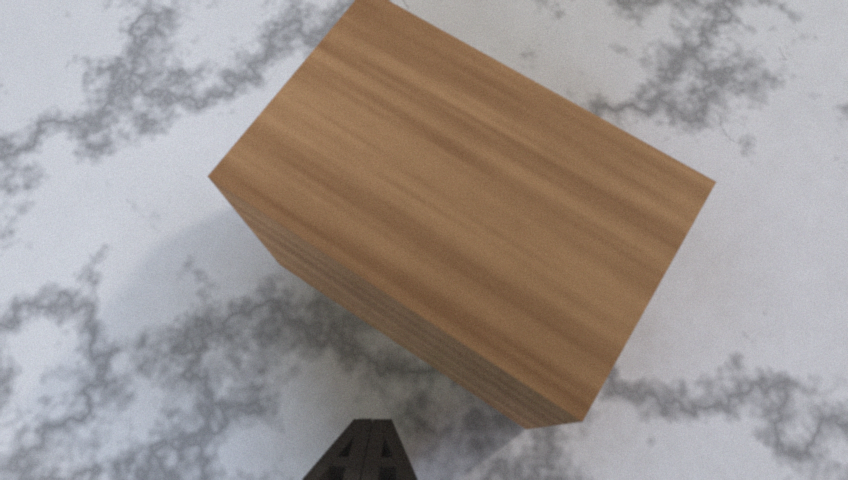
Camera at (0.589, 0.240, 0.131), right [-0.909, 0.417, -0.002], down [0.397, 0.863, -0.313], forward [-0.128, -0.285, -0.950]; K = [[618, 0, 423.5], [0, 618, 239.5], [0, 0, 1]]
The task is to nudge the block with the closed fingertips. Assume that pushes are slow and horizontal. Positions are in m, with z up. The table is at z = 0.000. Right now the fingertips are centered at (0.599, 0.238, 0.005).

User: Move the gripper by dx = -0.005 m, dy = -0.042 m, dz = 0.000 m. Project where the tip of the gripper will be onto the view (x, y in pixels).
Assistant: (316, 253)

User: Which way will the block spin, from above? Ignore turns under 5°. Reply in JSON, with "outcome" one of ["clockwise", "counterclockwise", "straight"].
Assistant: {"outcome": "clockwise"}
